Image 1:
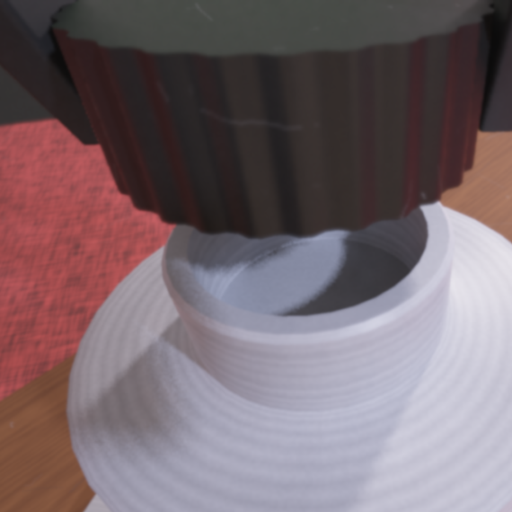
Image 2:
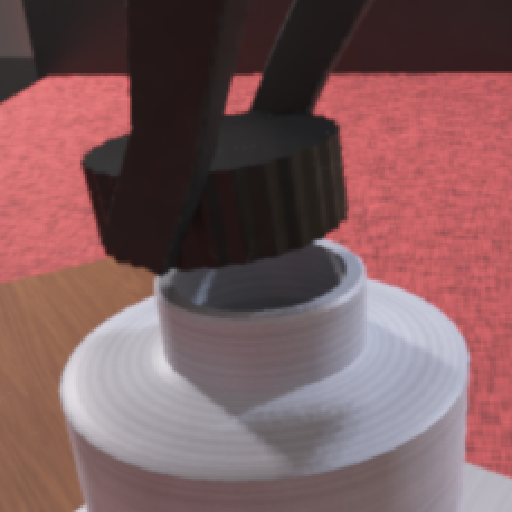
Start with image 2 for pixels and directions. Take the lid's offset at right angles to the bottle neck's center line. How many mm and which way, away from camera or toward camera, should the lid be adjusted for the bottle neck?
2.6 mm toward the camera.
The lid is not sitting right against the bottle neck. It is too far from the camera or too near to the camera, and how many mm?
Too far from the camera, by 2.6 mm.
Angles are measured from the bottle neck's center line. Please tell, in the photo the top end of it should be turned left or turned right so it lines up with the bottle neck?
right
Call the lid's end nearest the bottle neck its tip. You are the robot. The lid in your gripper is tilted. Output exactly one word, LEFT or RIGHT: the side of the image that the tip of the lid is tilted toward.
RIGHT
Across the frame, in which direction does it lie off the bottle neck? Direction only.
left
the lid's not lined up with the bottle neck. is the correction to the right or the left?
to the right
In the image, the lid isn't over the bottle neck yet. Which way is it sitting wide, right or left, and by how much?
Left, 6.4 mm
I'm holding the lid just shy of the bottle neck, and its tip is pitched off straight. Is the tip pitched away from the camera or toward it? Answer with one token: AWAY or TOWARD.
TOWARD
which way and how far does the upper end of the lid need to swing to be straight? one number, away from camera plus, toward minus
-4°
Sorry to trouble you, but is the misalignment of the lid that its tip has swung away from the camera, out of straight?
No
